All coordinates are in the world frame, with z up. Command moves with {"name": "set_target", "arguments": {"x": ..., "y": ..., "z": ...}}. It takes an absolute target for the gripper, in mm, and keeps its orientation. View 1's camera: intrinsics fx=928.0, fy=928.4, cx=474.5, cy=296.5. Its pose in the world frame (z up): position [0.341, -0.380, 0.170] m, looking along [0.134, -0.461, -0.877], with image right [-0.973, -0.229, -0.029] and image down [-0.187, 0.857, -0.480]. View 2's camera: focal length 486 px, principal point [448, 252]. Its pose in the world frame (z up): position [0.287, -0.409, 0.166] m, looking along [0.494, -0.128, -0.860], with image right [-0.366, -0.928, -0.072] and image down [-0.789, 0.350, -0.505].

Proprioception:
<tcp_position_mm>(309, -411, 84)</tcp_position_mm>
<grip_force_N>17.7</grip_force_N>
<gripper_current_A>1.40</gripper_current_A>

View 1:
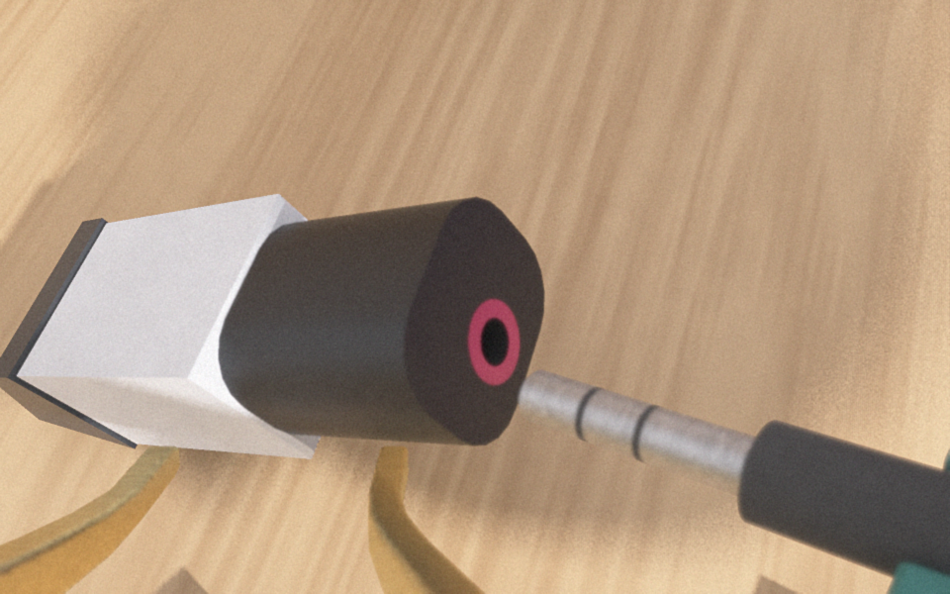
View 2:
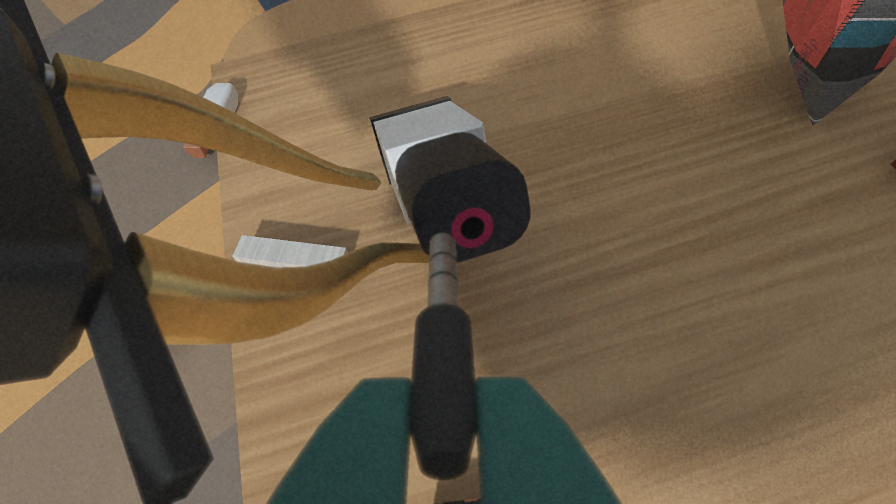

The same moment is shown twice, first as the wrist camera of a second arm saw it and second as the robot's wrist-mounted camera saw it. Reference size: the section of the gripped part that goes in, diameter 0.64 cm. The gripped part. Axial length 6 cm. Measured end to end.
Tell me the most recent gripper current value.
1.40 A
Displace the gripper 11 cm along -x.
{"name": "set_target", "arguments": {"x": 199, "y": -411, "z": 84}}
